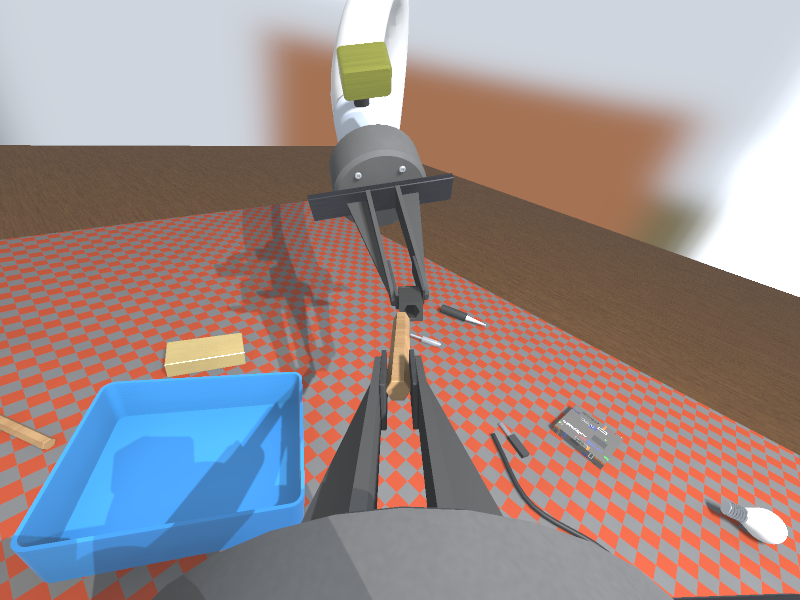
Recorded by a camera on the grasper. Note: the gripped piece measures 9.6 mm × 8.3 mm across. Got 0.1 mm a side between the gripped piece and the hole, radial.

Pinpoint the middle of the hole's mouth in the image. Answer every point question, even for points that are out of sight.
(411, 311)

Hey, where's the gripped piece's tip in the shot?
(401, 318)

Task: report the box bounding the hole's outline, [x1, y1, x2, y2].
[403, 305, 418, 318]

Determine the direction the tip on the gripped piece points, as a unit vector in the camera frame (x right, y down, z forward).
[0.02, -0.28, 0.96]

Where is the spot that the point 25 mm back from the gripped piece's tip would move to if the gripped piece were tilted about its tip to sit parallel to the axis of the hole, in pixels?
(403, 338)

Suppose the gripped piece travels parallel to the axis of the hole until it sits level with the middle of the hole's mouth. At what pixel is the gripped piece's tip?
(401, 317)

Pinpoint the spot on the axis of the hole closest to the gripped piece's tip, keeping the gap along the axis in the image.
(411, 313)

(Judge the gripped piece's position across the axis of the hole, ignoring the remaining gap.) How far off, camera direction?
2.8 mm too far from the camera.

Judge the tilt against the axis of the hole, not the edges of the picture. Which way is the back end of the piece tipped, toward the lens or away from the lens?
Toward the lens

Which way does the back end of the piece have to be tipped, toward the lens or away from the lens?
Away from the lens

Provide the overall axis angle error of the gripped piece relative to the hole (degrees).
7°
